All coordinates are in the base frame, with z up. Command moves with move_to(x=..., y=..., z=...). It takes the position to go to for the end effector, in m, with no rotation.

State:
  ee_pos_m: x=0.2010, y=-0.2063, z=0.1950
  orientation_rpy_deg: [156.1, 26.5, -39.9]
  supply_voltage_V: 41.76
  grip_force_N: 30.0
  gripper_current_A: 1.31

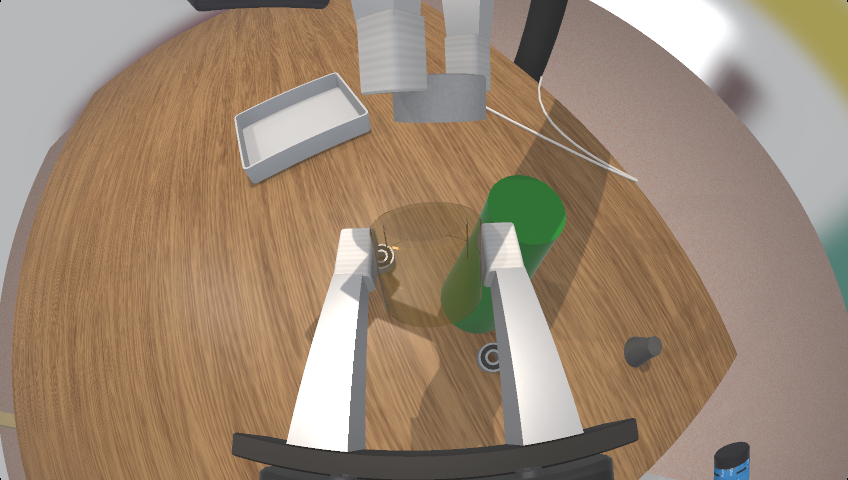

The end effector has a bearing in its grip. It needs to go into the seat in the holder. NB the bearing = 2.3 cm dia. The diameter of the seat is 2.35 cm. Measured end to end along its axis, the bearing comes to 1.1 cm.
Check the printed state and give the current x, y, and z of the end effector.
x=0.2010, y=-0.2063, z=0.1950
